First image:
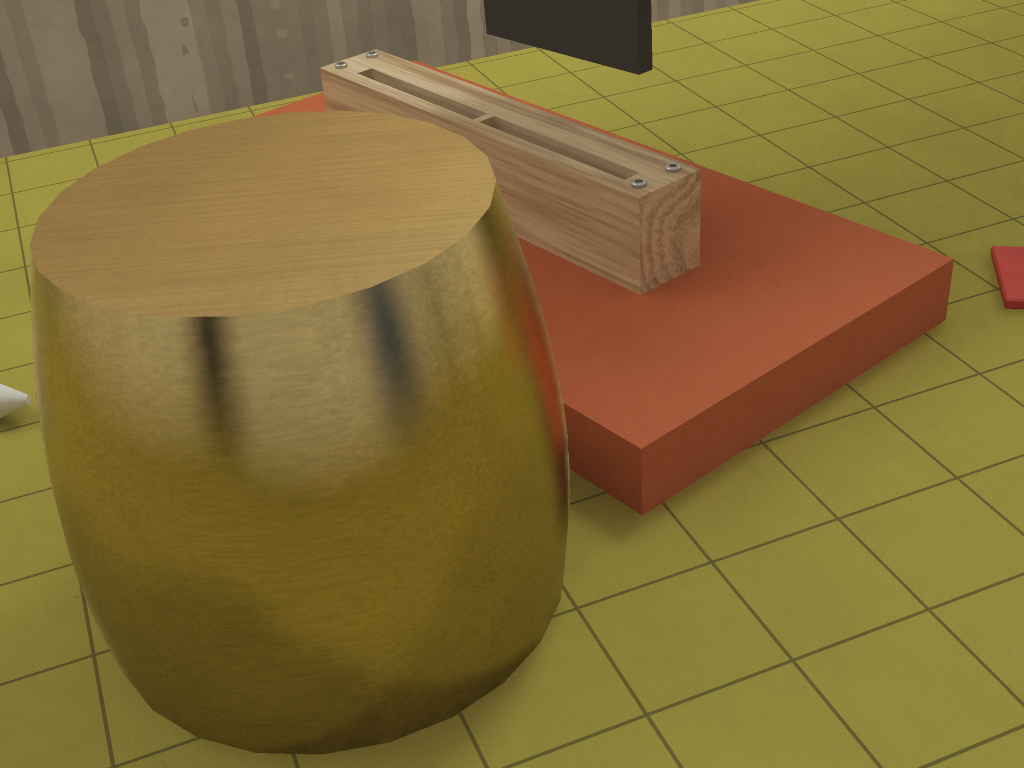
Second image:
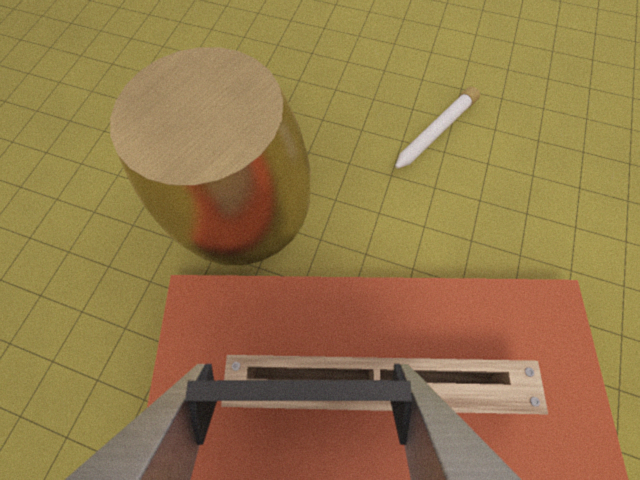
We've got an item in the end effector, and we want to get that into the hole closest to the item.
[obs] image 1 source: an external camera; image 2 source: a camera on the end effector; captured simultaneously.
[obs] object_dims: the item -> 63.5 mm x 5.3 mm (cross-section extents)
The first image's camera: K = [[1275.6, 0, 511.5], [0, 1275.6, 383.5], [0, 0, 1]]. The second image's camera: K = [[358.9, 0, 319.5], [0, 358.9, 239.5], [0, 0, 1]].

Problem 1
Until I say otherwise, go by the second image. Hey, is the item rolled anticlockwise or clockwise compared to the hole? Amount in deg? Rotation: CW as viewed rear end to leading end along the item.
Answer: Anticlockwise, 1.1 degrees

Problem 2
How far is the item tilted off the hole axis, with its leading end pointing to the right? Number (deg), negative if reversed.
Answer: -1.5

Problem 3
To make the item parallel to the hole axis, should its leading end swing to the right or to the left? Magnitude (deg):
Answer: Right, 1.5 degrees

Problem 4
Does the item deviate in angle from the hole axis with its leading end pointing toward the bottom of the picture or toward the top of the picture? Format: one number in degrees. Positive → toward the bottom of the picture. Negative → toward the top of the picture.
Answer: -0.7

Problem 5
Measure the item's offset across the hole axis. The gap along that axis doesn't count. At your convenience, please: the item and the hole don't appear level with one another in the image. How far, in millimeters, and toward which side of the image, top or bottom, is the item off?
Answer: Toward the bottom, 5.6 mm

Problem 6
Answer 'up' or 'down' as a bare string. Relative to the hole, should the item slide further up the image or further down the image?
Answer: up
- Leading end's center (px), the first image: (565, 51)
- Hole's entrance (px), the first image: (555, 146)
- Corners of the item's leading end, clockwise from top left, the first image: (486, 34), (500, 29), (652, 69), (638, 75)
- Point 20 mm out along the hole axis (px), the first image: (551, 81)
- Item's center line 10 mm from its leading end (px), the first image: (563, 16)
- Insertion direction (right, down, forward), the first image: [0.07, 0.83, 0.56]
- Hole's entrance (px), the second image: (310, 374)
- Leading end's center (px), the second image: (306, 386)
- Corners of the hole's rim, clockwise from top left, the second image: (247, 366), (373, 368), (374, 382), (246, 379)
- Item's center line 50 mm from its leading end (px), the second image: (300, 390)
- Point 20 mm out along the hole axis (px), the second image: (307, 373)
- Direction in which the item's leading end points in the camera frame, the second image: [0.00, 0.36, 0.93]
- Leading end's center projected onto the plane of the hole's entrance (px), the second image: (309, 386)
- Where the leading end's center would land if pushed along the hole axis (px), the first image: (569, 140)

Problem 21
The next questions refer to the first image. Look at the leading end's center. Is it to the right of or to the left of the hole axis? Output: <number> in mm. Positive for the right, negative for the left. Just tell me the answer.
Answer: 4.3

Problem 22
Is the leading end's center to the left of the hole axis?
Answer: No

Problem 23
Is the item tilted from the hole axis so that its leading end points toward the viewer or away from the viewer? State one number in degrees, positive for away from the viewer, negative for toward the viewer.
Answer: -1.5

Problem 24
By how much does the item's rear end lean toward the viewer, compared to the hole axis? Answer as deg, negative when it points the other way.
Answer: -1.5
